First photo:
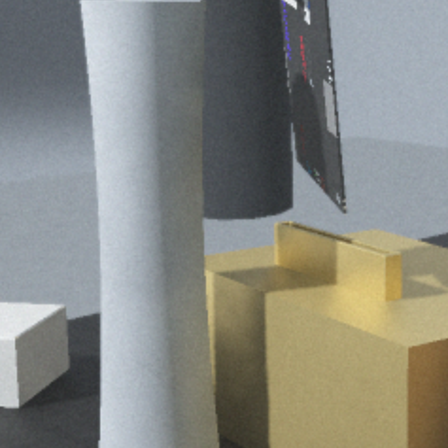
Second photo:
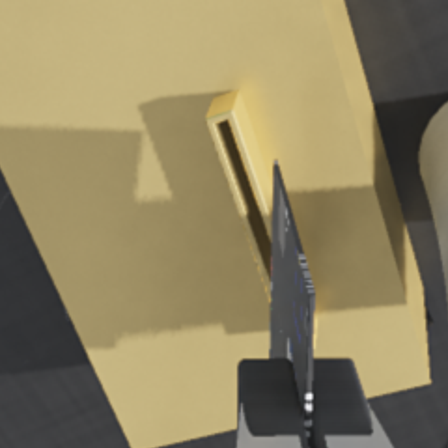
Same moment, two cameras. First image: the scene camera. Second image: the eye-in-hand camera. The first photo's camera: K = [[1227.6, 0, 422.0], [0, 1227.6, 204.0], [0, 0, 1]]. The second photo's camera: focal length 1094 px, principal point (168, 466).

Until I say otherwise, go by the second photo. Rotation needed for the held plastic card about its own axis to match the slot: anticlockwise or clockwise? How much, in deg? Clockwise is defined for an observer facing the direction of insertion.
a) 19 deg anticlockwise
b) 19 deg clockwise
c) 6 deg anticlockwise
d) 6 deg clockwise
a
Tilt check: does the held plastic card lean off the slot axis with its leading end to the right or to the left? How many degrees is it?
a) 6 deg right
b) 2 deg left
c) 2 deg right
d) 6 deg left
d
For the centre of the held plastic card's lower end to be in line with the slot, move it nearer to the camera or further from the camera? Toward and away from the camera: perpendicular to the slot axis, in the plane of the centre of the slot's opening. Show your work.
The second photo: leading end at (272, 288), slot at (262, 241)
The first photo: leading end at (320, 186), slot at (334, 236)
Let g be the gap along the axis, d the offset away from the second photo's camera, and s the offset to the right in the second photo
s ≈ 3.9 mm
In the second photo it looks 9.2 mm out along the axis: 0.41 g + 0.91 d - 0.02 s = 9.2
In the first photo it looks 15.6 mm out along the axis: 0.98 g + 0.21 d - 0.03 s = 15.6
Solving: g = 15.3 mm, d = 3.3 mm
Answer: nearer
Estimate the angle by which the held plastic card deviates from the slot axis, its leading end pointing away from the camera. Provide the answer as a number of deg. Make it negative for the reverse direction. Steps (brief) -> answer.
If it were straight, the held plastic card would be seen about 27° from end-on
It's seen about 18° from end-on
Its rear end leans 27 - 18 = 9° nearer to the camera, so its leading end points further from the camera
Answer: 9
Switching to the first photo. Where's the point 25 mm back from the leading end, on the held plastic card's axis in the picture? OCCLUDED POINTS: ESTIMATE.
(312, 107)
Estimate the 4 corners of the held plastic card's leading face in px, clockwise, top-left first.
(297, 162), (300, 161), (345, 213), (342, 213)
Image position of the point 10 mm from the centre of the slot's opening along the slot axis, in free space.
(334, 204)
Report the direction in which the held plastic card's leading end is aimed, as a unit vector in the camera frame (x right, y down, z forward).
[0.06, 0.93, 0.36]
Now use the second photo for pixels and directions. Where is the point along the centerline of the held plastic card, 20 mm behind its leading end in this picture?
(278, 320)
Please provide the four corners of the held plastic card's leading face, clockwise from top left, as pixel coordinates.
(272, 166), (277, 166), (272, 398), (268, 398)
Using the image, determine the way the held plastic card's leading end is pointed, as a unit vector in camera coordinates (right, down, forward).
[0.03, -0.46, 0.89]
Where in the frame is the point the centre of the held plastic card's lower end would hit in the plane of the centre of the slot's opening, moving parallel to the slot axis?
(277, 257)
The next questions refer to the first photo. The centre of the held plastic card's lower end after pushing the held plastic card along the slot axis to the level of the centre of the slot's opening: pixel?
(320, 235)
